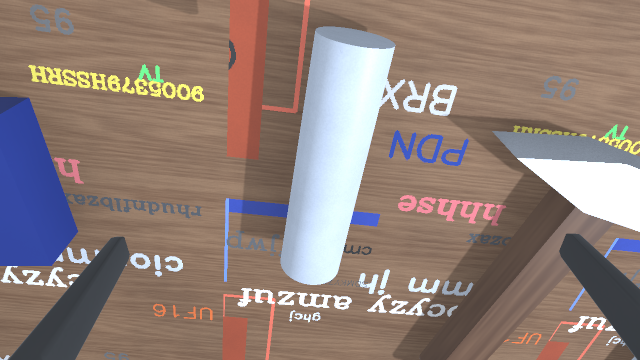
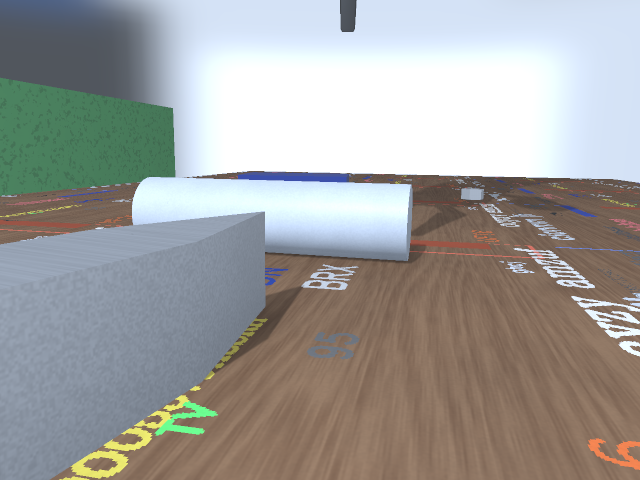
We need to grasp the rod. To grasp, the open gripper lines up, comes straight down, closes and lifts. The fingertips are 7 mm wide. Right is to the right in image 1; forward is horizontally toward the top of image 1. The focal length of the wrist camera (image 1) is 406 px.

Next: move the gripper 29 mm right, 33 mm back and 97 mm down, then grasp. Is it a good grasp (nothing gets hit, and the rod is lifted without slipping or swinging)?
Yes.
